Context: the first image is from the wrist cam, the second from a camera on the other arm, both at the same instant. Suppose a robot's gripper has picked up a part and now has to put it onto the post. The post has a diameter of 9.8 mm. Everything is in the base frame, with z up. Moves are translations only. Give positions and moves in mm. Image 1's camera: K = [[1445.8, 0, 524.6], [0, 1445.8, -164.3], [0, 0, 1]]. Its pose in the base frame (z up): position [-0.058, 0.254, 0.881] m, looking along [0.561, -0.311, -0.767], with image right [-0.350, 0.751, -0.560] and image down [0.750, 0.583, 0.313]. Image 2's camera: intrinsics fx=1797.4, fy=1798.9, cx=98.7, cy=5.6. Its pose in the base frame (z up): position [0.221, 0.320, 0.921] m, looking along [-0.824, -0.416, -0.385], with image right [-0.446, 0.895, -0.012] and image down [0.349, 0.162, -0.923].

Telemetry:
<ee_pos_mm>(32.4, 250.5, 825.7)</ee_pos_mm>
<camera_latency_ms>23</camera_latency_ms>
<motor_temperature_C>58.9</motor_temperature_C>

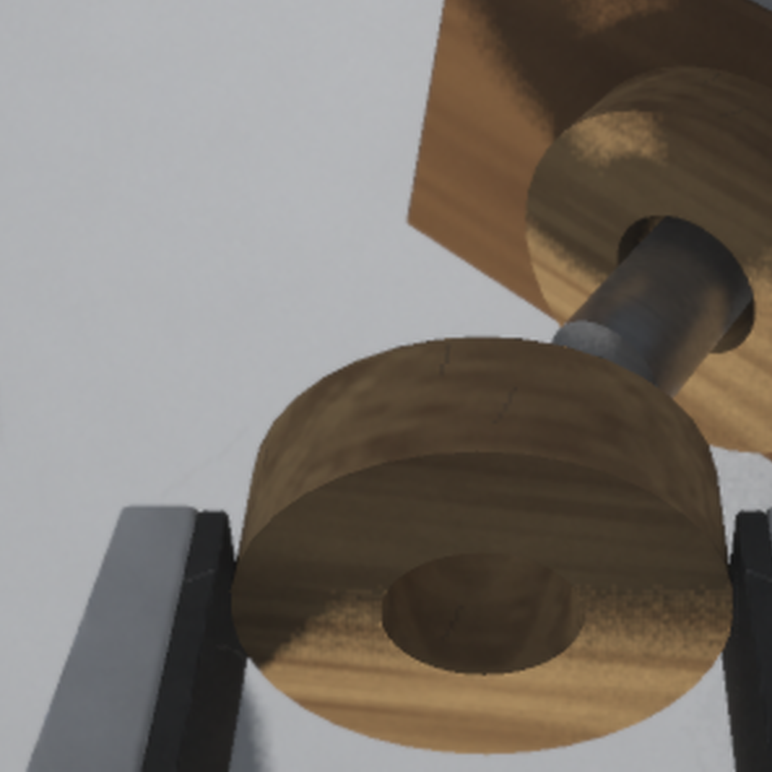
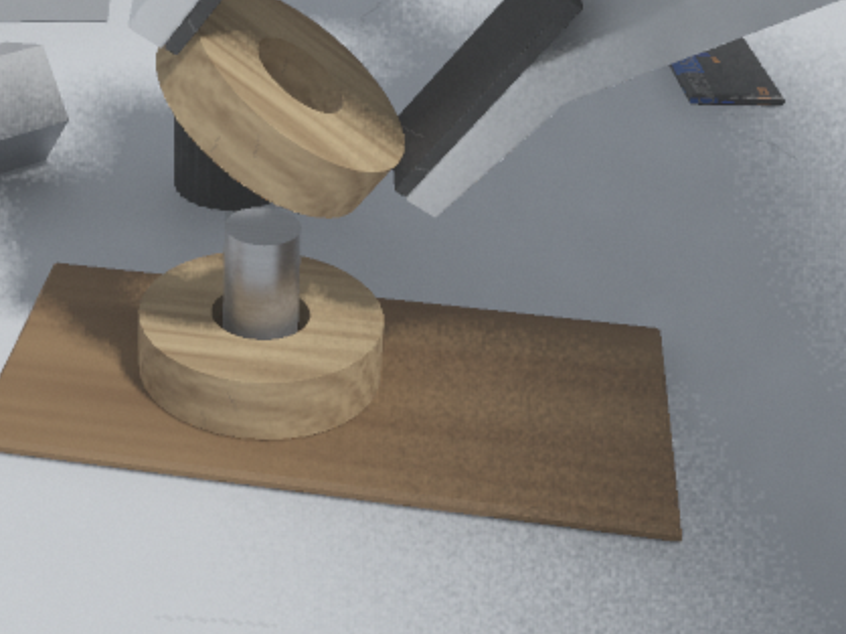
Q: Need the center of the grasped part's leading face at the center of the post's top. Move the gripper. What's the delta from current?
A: (0.2, 0.9, -14.4)
